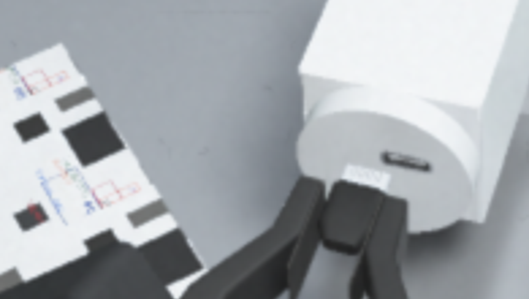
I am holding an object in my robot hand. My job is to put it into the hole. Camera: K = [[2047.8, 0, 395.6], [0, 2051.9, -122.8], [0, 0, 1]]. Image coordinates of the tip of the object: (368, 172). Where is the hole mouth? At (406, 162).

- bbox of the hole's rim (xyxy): [383, 154, 430, 170]

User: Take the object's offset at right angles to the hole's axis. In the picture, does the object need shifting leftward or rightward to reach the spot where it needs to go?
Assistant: It needs shifting rightward.

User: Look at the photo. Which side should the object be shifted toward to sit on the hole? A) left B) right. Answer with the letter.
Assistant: B

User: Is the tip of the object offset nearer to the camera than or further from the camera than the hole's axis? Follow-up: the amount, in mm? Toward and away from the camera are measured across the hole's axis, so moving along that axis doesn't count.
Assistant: 2.4 mm further

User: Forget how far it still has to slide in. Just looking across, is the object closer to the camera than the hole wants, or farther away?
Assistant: farther away

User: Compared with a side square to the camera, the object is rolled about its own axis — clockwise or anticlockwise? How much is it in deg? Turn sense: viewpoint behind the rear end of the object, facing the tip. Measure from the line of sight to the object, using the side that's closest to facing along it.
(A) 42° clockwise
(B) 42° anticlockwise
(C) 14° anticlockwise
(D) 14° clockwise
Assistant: C
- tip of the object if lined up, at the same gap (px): (400, 180)
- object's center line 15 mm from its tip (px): (353, 211)
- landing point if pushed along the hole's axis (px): (375, 155)

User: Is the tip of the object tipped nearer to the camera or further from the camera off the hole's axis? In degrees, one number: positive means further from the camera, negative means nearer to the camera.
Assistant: 0
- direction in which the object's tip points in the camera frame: [0.28, -0.66, 0.69]
